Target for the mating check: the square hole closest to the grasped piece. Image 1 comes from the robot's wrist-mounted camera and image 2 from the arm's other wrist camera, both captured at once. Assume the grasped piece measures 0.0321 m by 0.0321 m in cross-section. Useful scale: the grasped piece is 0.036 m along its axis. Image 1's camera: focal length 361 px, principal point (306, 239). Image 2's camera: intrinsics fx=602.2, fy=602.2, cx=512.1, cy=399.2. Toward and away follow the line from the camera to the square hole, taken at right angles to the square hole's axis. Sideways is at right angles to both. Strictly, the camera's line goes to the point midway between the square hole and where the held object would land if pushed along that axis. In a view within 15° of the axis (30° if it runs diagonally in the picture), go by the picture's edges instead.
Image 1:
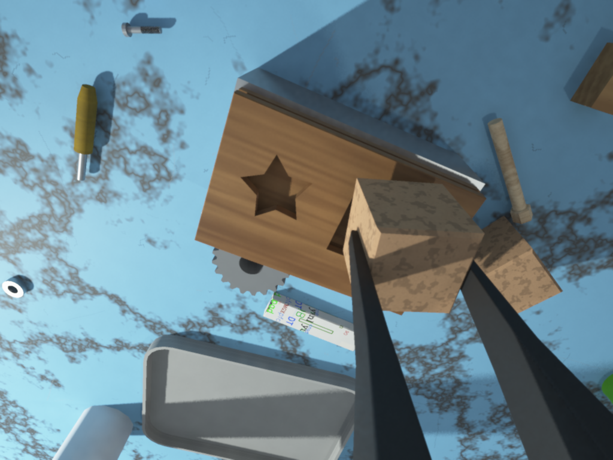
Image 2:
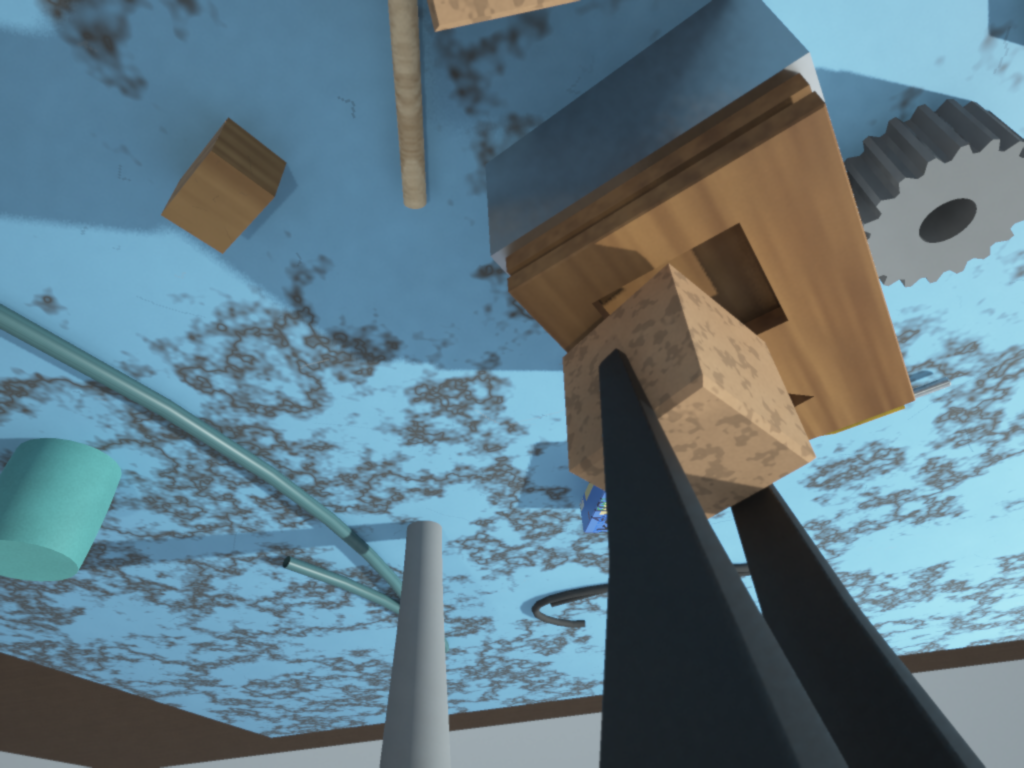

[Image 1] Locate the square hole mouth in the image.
(379, 231)
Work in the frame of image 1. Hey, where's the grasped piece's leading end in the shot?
(389, 217)
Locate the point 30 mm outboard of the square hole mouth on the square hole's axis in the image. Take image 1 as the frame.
(387, 274)
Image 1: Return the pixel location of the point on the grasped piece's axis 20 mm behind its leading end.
(403, 246)
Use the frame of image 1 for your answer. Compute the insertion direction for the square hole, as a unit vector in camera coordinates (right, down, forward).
[0.08, -0.51, 0.86]
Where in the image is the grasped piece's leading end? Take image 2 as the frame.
(661, 346)
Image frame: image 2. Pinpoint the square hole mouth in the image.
(692, 312)
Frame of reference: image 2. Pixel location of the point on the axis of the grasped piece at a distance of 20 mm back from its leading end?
(676, 408)
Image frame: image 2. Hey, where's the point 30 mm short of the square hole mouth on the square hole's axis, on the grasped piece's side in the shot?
(730, 416)
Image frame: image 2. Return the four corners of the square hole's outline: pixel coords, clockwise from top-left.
(591, 303), (739, 222), (788, 320), (656, 381)
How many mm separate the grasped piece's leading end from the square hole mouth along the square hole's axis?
4.4 mm
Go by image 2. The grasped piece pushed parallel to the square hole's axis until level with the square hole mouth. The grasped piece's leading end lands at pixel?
(657, 333)
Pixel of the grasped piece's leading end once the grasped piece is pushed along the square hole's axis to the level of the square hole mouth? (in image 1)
(388, 212)
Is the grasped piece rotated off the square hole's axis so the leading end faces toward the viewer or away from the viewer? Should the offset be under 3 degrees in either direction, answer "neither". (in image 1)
toward
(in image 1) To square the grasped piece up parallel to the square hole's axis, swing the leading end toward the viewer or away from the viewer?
away
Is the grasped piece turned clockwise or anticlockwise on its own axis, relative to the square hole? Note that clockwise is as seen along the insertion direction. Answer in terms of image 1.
anticlockwise
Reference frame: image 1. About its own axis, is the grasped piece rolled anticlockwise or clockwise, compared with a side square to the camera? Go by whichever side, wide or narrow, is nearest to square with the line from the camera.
clockwise
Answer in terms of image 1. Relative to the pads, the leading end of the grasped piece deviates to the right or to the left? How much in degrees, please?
0.0 degrees
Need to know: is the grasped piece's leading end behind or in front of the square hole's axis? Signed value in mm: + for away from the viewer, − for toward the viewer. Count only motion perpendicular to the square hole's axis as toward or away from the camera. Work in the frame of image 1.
-7.9
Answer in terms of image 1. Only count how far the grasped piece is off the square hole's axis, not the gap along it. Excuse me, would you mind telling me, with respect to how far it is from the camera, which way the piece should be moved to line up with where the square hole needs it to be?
Farther from the camera
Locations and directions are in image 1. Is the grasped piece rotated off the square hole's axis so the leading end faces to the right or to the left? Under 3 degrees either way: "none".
left
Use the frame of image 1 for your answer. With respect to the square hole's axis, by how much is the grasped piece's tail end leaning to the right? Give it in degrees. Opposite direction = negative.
6.1
